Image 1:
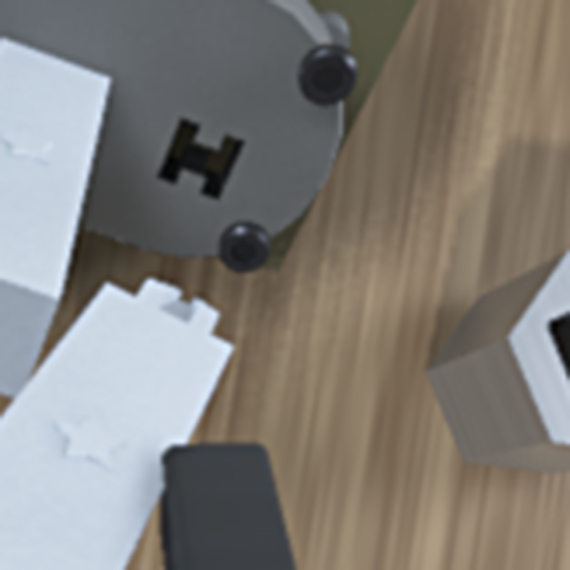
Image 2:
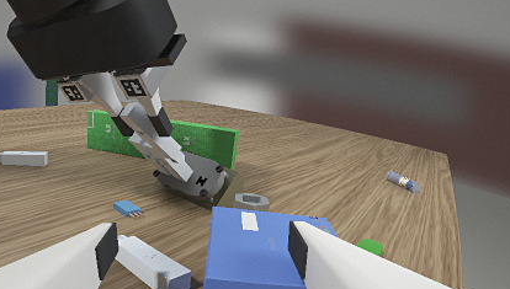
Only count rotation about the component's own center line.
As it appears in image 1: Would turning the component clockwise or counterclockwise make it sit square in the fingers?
Counterclockwise

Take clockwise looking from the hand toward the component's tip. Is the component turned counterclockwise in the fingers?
No

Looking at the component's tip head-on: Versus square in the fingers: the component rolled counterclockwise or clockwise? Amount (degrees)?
20 degrees counterclockwise

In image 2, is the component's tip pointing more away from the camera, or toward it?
Away
